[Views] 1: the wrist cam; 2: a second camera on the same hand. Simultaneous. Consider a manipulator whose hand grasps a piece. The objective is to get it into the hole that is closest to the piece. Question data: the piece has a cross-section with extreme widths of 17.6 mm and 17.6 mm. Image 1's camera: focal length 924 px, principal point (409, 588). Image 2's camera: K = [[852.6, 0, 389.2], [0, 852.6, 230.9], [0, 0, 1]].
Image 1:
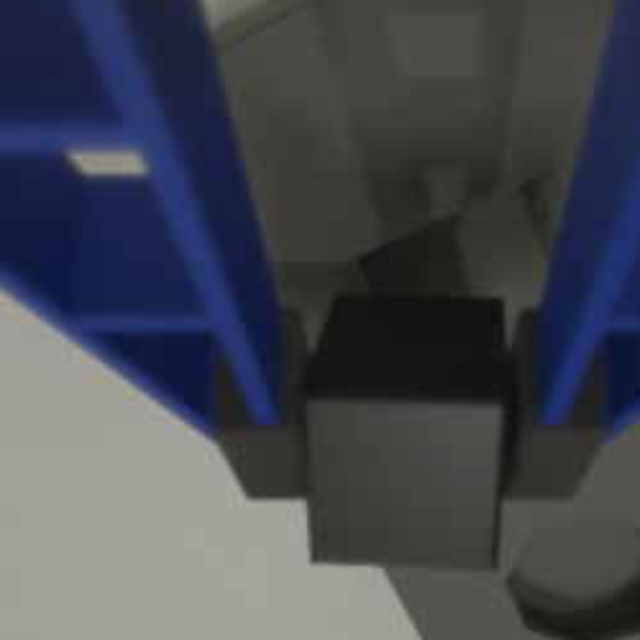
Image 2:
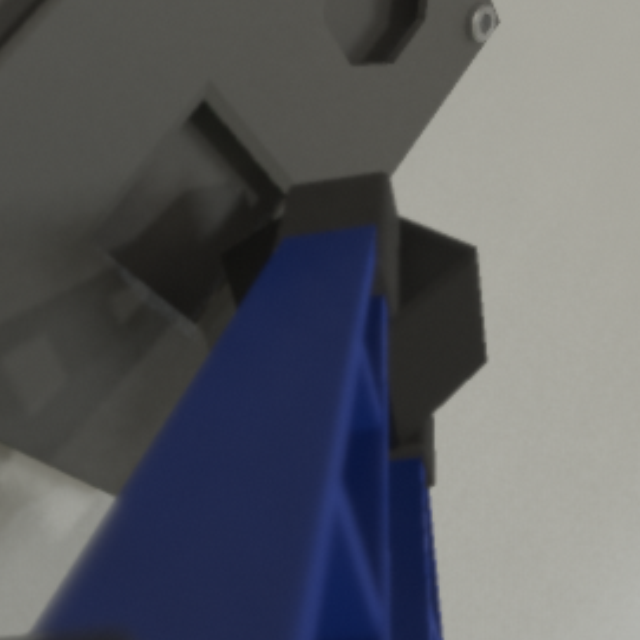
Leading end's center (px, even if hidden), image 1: (418, 372)
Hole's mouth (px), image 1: (479, 312)
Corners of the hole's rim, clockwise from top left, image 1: (352, 260), (539, 178), (601, 361), (429, 425)
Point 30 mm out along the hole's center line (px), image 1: (479, 429)
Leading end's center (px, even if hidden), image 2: (285, 272)
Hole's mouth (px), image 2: (203, 218)
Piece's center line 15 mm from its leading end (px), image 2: (368, 315)
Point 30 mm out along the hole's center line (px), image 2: (370, 297)
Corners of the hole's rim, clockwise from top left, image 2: (208, 99), (293, 200), (199, 327), (93, 242)
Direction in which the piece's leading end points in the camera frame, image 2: [-0.73, -0.31, 0.61]
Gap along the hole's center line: 10.8 mm
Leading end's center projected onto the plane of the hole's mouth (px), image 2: (233, 246)
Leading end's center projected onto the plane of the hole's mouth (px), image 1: (423, 336)
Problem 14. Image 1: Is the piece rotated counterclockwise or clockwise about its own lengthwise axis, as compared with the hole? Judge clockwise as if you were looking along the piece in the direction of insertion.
Clockwise
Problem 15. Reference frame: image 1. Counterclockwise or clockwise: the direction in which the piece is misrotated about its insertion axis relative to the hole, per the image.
clockwise
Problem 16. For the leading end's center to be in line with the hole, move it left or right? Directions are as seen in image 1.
Right
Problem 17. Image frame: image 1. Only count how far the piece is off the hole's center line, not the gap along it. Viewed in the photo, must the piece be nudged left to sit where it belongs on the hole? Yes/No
No
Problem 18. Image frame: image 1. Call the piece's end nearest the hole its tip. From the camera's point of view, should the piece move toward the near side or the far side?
Toward the near side.
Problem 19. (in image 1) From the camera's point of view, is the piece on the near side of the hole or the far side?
The far side.
